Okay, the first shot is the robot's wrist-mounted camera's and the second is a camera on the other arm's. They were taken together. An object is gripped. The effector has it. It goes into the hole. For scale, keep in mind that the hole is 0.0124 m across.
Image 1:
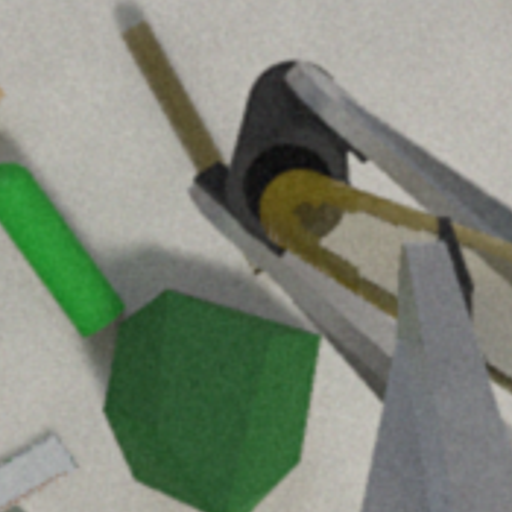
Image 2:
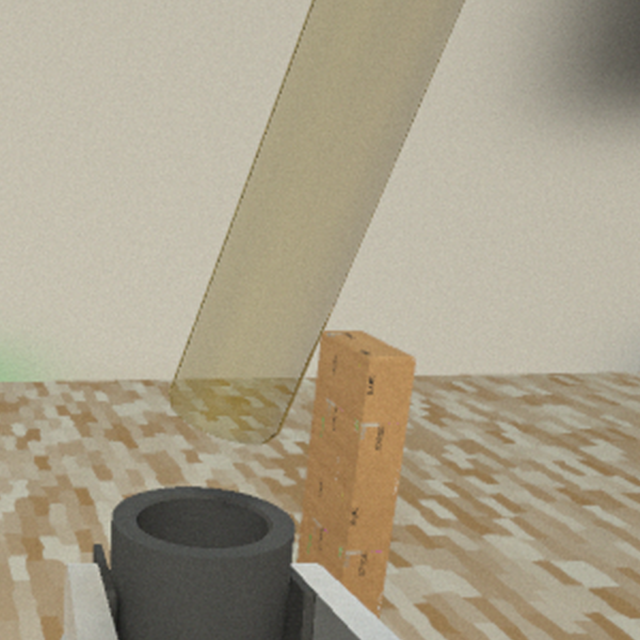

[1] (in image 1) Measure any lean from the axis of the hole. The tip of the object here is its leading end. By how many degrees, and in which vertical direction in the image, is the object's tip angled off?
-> 8° down
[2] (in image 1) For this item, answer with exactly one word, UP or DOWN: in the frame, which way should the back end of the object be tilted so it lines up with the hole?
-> DOWN
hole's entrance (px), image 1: (288, 188)
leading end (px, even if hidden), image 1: (297, 209)
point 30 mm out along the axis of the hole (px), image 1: (283, 253)
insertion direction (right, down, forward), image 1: [-0.01, -0.23, 0.97]
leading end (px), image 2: (220, 419)
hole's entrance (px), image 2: (202, 519)
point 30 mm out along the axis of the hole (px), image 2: (225, 189)
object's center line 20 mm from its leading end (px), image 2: (307, 200)
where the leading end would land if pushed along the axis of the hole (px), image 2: (212, 524)
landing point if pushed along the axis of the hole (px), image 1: (298, 189)
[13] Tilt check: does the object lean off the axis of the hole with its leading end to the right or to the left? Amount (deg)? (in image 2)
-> 16 degrees left
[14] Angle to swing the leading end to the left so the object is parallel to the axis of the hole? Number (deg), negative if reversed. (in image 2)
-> -16
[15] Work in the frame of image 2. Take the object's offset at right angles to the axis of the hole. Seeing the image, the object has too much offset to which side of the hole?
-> The right
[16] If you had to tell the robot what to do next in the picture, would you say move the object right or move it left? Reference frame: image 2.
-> I'd say move it left.
